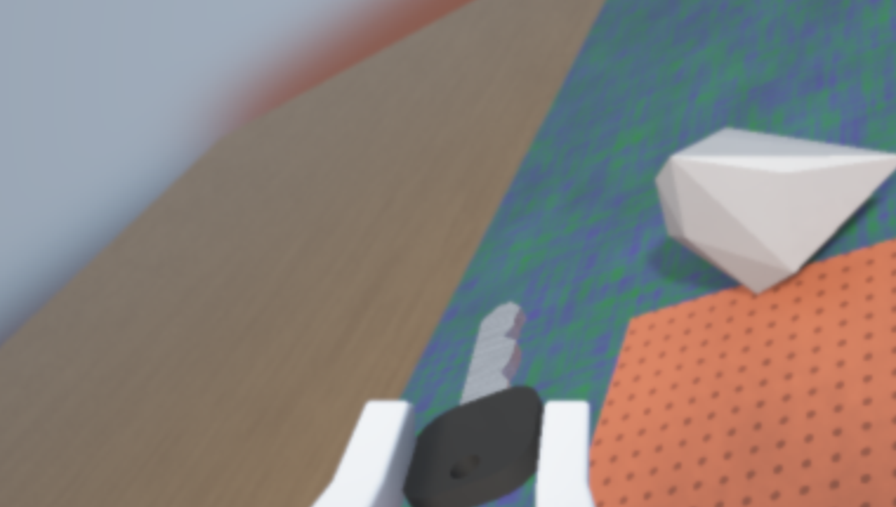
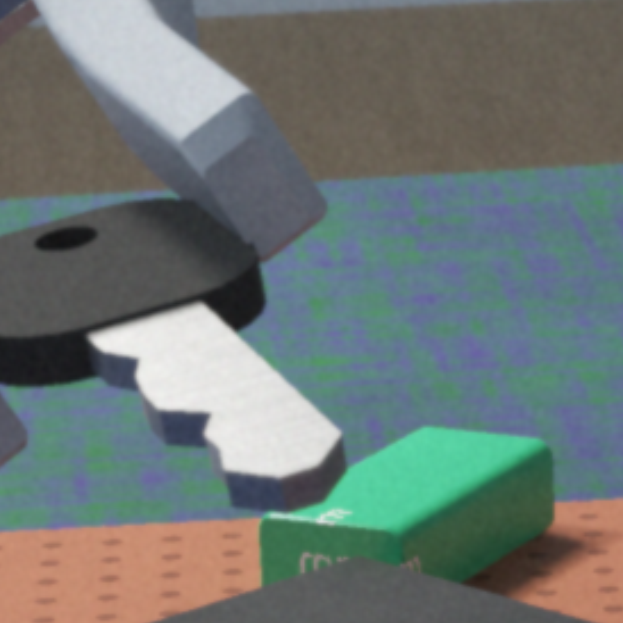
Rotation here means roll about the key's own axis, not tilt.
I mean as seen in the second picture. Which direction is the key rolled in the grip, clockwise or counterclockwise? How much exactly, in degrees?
23° clockwise
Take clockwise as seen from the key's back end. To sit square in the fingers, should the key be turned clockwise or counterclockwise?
clockwise
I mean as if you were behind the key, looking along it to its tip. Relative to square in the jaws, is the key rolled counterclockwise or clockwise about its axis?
counterclockwise
